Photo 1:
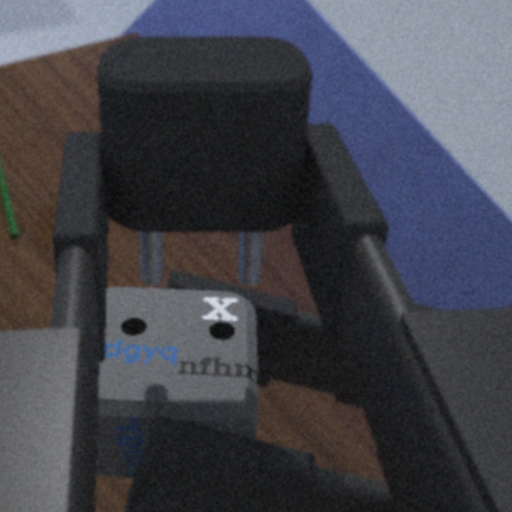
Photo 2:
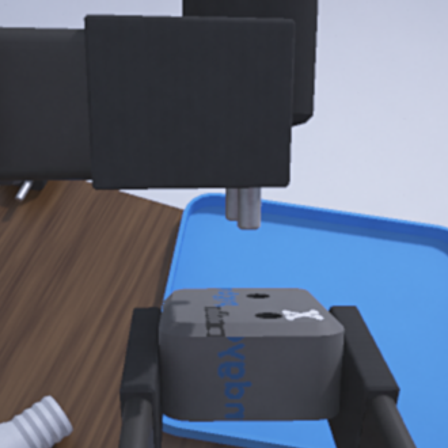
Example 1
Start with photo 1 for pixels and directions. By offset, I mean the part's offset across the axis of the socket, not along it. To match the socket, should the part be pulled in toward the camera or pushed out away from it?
Pushed out
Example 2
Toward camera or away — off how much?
6 mm toward the camera.
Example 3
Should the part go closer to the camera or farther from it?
Farther
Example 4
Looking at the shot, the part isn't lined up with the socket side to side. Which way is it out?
Right
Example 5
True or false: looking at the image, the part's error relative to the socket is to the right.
True
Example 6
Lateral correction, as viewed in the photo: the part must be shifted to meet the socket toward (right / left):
Left
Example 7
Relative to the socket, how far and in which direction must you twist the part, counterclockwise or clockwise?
Twist it 3° clockwise.
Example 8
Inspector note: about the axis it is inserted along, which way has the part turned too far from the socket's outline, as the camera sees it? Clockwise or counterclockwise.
counterclockwise
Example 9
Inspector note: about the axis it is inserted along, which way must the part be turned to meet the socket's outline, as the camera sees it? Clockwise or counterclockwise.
clockwise
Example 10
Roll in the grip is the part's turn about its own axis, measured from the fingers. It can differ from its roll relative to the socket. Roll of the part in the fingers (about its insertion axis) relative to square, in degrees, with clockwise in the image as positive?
4°
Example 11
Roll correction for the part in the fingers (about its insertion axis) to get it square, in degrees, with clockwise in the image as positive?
-4°
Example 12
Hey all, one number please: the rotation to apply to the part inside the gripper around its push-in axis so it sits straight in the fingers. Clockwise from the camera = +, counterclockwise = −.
-4°
